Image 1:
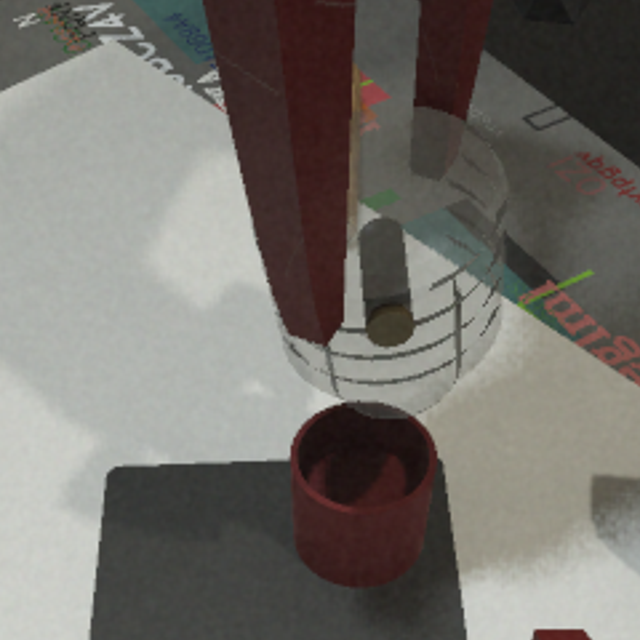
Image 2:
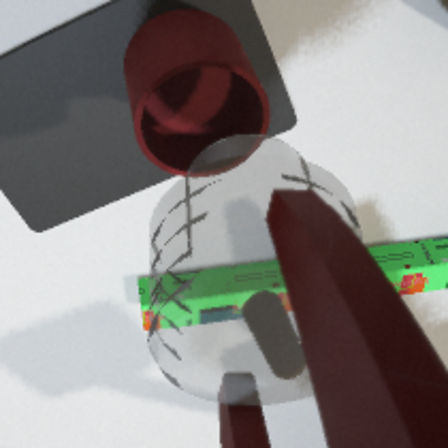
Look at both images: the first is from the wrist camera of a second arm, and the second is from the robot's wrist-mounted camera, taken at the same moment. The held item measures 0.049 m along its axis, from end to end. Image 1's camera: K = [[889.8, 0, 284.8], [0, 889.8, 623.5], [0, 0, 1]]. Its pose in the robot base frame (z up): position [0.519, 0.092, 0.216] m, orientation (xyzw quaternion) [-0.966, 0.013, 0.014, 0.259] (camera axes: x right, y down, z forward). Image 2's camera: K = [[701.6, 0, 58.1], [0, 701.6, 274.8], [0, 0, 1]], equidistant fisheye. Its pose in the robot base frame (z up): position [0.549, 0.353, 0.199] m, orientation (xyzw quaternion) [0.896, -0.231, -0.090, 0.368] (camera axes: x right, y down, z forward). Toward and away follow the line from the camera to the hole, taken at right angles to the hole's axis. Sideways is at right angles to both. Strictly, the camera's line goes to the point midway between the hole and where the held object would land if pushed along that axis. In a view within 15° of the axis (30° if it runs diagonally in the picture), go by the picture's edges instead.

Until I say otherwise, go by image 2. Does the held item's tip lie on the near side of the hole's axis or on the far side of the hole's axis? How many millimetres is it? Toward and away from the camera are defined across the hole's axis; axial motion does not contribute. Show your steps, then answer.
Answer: Image 2: tip at [247, 179], hole at [203, 122]
Image 1: tip at [395, 368], hole at [363, 455]
Let g be the gap along the axis, d the offset away from image 2's camera, and s the offset to the right in image 2
s ≈ 6.1 mm
In image 2 it looks 16.1 mm out along the axis: 0.56 g + 0.83 d - 0.02 s = 16.1
In image 1 it looks 19.9 mm out along the axis: 0.65 g - 0.76 d + 0.02 s = 19.9
Solving: g = 29.8 mm, d = -0.6 mm
Answer: near side, 0.6 mm
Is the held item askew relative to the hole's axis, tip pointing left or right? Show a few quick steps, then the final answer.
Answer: Tip at [247, 179]
30 mm back along its center line: [259, 278]
If it were straight, that would be at [276, 265]
The difference has a component of 20.5 px left
At about 4.7 px/mm, that's 20.5 / 4.7 = 4.4 mm
Its rear end leans asin(4.4 / 30) = 8° that way, so its tip points right
Answer: right
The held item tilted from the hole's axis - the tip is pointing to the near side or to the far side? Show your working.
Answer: Tip at [247, 179]
30 mm back along its center line: [259, 278]
If it were straight, that would be at [276, 265]
The difference has a component of 8.4 px to the far side
At about 3.24 px/mm, that's 8.4 / 3.24 = 2.6 mm
Its rear end leans asin(2.6 / 30) = 5° that way, so its tip points to the near side
Answer: near side
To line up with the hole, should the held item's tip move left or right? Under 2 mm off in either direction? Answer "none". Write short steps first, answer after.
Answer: Tip at [247, 179], hole at [203, 122]
Gap along the axis ≈ 29.7 mm
Pushed straight in, it lands at [223, 113]
Its miss has a component of 22.0 px right
Scale that way ≈ 3.62 px/mm
Offset = 22.0 / 3.62 = 6.1 mm
Answer: left
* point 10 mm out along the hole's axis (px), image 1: [365, 428]
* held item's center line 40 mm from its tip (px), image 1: [379, 226]
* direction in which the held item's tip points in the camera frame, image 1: [0.18, 0.42, 0.89]
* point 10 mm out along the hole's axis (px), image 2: [209, 142]
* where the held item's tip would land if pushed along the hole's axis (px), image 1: [386, 454]
